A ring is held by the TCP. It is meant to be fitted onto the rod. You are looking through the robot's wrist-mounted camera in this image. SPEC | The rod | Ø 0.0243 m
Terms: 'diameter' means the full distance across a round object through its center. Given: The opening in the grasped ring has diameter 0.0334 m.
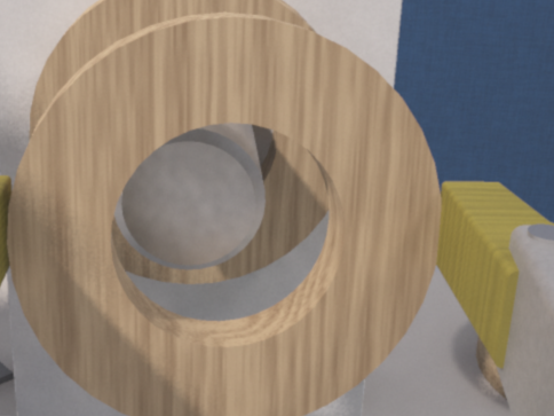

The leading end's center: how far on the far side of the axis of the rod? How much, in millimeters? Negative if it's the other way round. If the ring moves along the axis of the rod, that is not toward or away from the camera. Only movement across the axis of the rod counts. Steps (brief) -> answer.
Leading end at [221, 219], rod at [188, 205]
Gap along the axis ≈ 4.5 mm
Pushed straight on, it lands at [220, 207]
Its miss has a component of 3.3 px away from the camera
Scale that way ≈ 5.89 px/mm
Offset = 3.3 / 5.89 = 0.6 mm
Answer: 0.6
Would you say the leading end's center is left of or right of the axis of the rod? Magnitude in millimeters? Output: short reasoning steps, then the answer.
Leading end at [221, 219], rod at [188, 205]
Gap along the axis ≈ 4.5 mm
Pushed straight on, it lands at [220, 207]
Its miss has a component of 31.8 px right
Scale that way ≈ 6.38 px/mm
Offset = 31.8 / 6.38 = 5.0 mm
Answer: right, 5.0 mm
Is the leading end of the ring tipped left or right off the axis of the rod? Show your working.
Leading end at [221, 219]
10 mm back along its center line: [230, 241]
If it were straight, that would be at [222, 248]
The difference has a component of 7.2 px right
At about 7.12 px/mm, that's 7.2 / 7.12 = 1.0 mm
Its back end leans asin(1.0 / 10) = 6° that way, so its leading end points left
Answer: left
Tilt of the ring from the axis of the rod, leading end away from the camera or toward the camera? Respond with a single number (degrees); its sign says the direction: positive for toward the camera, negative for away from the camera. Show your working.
Leading end at [221, 219]
10 mm back along its center line: [230, 241]
If it were straight, that would be at [222, 248]
The difference has a component of 6.5 px toward the camera
At about 6.46 px/mm, that's 6.5 / 6.46 = 1.0 mm
Its back end leans asin(1.0 / 10) = 6° that way, so its leading end points away from the camera
Answer: -6
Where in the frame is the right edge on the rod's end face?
[255, 203]
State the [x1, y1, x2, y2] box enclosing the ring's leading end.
[15, 14, 419, 402]
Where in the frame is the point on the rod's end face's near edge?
[186, 141]
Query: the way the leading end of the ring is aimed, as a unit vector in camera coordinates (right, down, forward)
[-0.09, -0.25, 0.96]
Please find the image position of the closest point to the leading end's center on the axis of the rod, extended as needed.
[188, 216]
